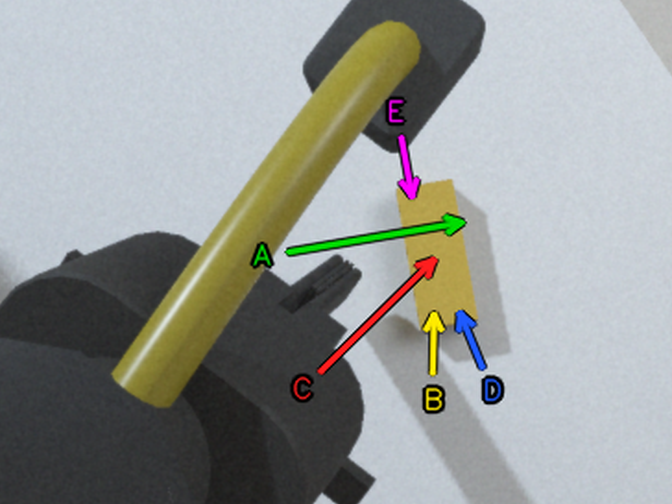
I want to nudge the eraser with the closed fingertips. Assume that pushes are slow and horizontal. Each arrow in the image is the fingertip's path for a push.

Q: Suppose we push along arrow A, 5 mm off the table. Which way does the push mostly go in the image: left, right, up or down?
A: right

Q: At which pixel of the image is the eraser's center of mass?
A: (436, 255)

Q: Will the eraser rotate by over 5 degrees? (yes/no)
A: yes
